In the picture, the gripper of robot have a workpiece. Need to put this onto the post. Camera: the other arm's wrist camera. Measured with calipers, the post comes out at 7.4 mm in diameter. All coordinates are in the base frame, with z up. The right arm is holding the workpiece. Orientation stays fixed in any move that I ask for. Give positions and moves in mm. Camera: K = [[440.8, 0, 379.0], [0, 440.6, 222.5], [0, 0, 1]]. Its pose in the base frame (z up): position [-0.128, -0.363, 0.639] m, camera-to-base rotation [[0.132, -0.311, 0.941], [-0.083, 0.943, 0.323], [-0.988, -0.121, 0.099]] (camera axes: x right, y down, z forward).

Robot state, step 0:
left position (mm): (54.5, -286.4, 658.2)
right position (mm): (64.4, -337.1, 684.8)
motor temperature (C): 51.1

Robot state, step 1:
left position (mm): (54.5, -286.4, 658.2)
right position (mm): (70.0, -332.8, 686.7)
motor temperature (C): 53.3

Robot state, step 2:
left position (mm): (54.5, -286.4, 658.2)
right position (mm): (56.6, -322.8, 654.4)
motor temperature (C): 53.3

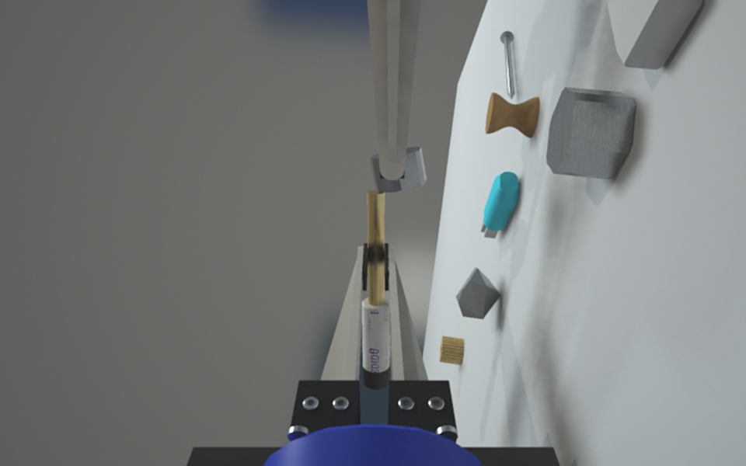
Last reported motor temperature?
53.3 C

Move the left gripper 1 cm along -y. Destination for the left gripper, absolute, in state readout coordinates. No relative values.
(54.5, -296.4, 658.2)

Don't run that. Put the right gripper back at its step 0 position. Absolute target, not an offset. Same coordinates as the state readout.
(64.4, -337.1, 684.8)
